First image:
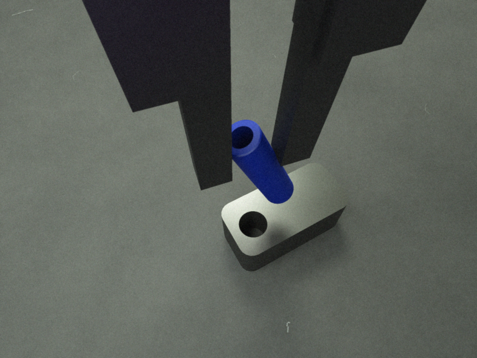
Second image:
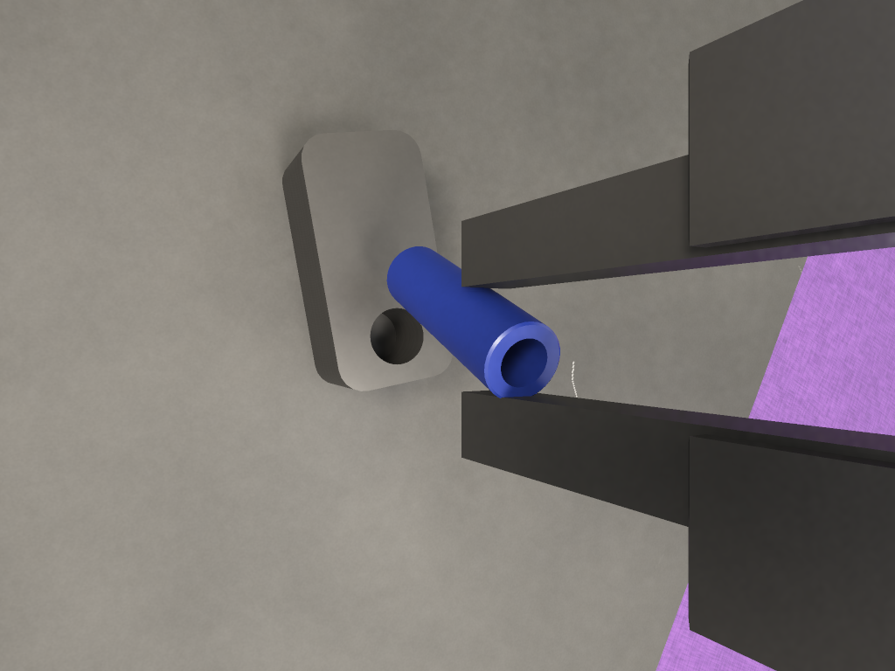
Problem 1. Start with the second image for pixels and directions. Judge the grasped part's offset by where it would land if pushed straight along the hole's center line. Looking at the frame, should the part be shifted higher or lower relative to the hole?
Lower

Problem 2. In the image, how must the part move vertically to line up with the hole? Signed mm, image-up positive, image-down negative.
-14.8 mm

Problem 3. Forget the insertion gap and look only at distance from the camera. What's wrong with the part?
Too close to the camera.

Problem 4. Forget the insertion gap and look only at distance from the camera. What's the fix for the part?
Move it away from the camera.

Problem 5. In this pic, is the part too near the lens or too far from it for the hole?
Too near

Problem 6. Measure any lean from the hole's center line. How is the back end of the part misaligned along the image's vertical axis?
Tilted down

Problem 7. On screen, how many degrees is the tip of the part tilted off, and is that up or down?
21°, up

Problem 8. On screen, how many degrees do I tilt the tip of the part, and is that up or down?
21°, down
